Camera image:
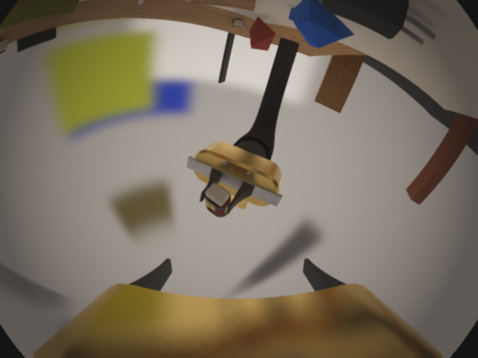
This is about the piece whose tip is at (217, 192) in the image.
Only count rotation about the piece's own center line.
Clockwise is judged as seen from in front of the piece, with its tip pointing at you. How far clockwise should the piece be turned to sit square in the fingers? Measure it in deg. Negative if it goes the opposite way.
-12

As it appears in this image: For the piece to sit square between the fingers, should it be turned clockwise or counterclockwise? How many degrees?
Counterclockwise, 12°

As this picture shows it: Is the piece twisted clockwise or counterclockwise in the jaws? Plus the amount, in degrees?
Clockwise, 12°
